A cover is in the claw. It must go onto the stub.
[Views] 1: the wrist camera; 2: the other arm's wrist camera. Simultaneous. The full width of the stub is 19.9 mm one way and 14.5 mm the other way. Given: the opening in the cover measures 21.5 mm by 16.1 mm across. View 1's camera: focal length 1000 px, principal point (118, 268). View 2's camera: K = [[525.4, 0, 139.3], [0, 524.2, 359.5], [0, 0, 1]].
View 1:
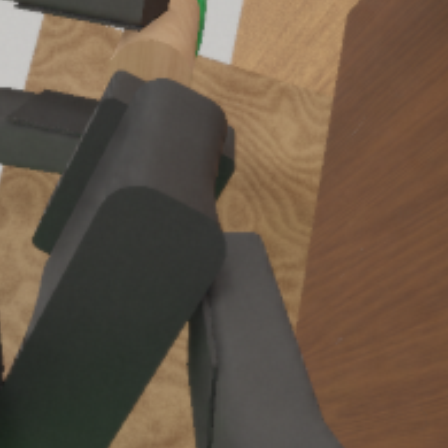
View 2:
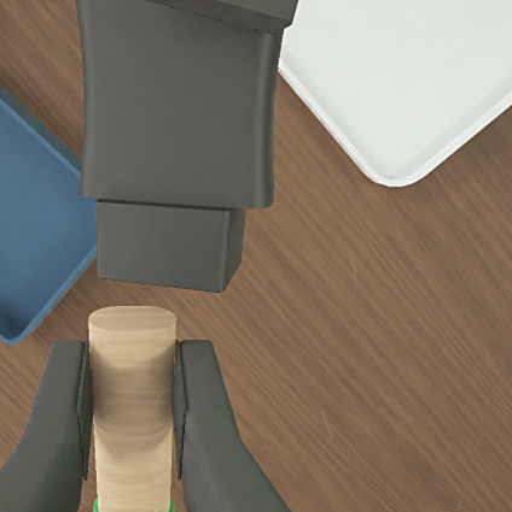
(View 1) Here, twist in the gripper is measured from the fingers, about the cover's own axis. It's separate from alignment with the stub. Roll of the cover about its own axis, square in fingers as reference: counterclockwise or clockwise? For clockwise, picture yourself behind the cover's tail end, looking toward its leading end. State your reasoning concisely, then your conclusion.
Across its leading end, its midline runs from (80, 138) to (198, 198)
Square in the fingers, that would run from (73, 167) to (206, 170)
So it's rolled about 27° clockwise
Answer: clockwise
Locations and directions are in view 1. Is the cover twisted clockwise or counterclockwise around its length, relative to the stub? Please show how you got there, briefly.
Across its leading end, its midline runs from (80, 138) to (198, 198)
Matched to the stub, that would run from (73, 158) to (205, 178)
So it's rolled about 20° clockwise
Answer: clockwise
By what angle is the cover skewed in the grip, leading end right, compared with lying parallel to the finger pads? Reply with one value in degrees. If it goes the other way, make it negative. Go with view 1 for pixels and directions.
7
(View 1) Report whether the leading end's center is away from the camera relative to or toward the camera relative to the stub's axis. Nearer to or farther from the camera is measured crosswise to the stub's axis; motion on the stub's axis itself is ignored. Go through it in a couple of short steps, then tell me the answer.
View 1: leading end at (139, 168), stub at (146, 97)
View 2: leading end at (171, 270), stub at (132, 317)
Let g be the gap along the axis, d the offset away from view 1's camera, and s the offset to the right in view 1
s ≈ 1.6 mm
In view 1 it looks 11.4 mm out along the axis: 0.28 g + 0.96 d - 0.02 s = 11.4
In view 2 it looks 10.4 mm out along the axis: 0.92 g - 0.04 d + 0.39 s = 10.4
Solving: g = 11.0 mm, d = 8.7 mm
Answer: away
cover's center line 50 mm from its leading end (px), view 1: (105, 314)
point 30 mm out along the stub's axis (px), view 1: (131, 156)
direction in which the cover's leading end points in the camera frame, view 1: [0.10, -0.43, 0.90]
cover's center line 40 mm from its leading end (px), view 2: (178, 60)
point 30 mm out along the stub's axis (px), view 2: (131, 180)
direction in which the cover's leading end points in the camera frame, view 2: [0.00, 0.88, 0.47]
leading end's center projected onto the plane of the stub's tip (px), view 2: (170, 316)
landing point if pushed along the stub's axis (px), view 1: (144, 147)
